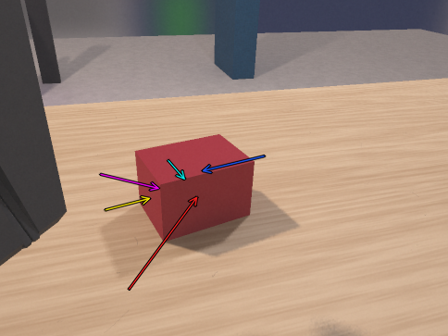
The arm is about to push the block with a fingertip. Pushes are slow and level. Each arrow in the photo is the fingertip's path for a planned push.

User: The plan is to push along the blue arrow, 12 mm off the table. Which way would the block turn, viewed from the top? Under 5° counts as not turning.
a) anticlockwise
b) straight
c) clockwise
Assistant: a
